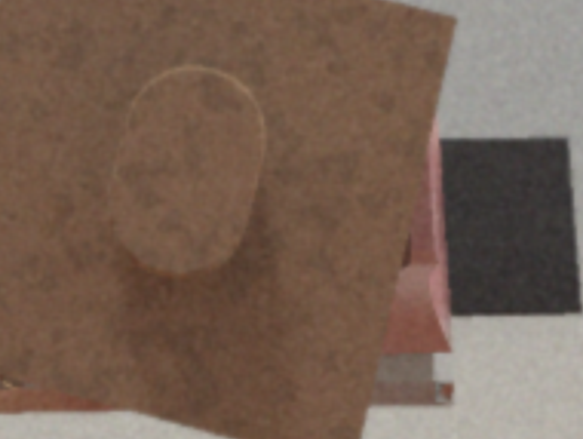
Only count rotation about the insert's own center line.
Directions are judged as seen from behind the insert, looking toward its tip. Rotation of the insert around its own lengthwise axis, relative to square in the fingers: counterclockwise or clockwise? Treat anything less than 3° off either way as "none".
Counterclockwise
